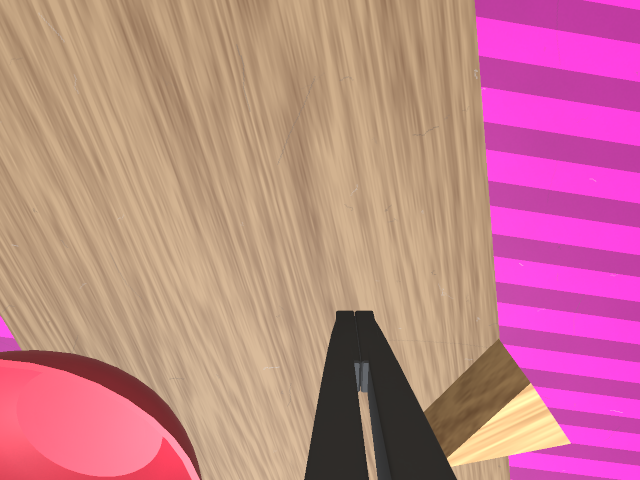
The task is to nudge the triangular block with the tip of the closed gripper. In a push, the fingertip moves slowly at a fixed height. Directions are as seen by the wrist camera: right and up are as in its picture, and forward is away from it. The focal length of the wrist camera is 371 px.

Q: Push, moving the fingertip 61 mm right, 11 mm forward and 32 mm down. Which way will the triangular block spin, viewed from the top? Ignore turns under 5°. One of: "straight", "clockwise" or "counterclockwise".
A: clockwise

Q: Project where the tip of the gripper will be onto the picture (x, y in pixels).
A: (500, 395)

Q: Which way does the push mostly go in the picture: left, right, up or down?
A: right

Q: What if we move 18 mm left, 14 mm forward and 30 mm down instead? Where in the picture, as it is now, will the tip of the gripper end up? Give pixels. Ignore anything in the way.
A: (307, 387)

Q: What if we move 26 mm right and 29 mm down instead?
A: (423, 400)

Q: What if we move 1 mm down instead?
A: (354, 326)

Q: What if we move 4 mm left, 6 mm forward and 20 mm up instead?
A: (343, 269)

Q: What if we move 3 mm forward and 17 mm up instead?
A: (353, 277)

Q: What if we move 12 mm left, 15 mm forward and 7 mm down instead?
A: (323, 332)
